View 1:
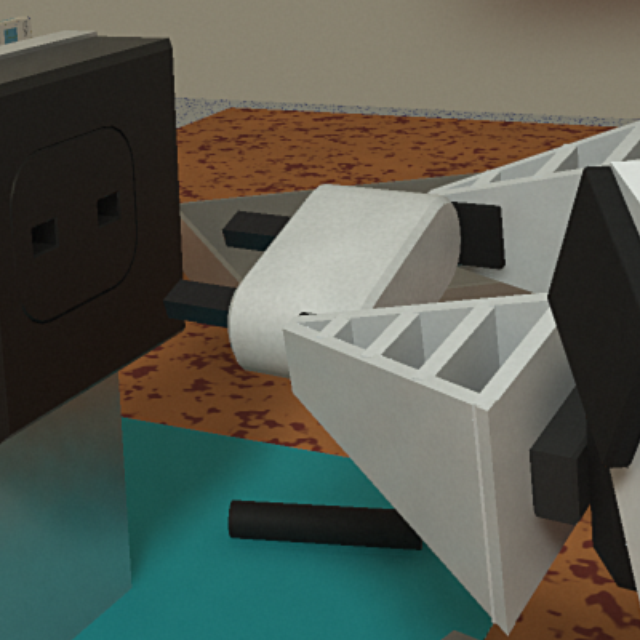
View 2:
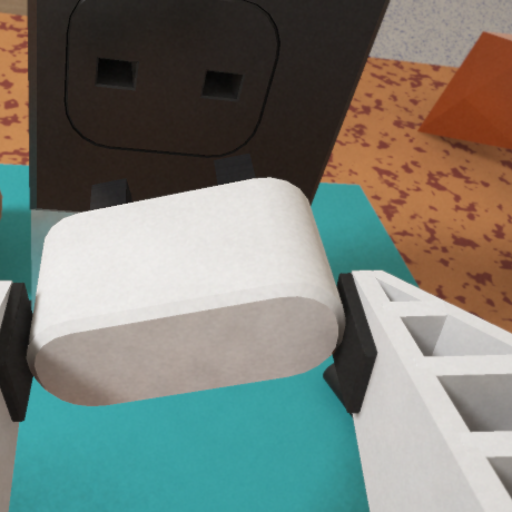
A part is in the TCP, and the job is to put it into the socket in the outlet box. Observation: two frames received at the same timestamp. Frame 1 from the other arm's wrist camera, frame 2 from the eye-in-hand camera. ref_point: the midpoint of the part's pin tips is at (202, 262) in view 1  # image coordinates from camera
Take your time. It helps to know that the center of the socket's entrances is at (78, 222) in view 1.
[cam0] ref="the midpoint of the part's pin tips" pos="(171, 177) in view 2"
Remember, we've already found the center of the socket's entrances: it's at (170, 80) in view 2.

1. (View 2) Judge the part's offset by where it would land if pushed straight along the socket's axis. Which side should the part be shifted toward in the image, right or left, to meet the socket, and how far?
Right, 2.8 mm

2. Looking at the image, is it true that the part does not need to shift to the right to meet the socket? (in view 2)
No

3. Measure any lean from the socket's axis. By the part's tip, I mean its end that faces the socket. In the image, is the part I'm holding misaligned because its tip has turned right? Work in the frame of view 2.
Yes

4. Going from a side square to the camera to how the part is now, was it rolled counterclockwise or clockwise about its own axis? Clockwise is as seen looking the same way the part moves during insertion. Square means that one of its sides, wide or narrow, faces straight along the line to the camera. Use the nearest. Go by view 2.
counterclockwise

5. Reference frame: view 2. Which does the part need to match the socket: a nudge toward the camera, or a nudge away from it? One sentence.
It needs a nudge toward the camera.

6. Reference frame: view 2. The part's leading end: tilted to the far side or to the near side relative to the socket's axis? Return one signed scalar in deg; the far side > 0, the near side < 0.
+1

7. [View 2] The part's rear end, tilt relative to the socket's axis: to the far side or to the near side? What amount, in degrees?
1° to the near side

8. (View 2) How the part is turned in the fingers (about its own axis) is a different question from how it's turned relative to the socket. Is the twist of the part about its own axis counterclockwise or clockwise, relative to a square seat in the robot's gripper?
counterclockwise

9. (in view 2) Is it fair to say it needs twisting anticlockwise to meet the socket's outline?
No

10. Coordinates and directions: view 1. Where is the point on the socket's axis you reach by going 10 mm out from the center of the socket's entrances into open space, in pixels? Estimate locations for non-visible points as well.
(120, 227)

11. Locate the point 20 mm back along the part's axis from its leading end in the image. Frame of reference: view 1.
(297, 276)

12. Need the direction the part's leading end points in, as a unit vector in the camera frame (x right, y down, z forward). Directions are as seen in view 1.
[-0.81, -0.13, 0.58]

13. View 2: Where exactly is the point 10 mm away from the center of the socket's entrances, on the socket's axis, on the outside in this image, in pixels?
(174, 104)

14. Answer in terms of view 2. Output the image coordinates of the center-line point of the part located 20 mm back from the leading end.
(177, 249)

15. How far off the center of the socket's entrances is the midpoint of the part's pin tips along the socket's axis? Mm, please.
28.6 mm

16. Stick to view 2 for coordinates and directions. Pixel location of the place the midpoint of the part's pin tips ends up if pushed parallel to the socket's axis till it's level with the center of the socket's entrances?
(159, 99)

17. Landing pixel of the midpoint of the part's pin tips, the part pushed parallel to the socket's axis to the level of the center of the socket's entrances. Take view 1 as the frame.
(75, 246)
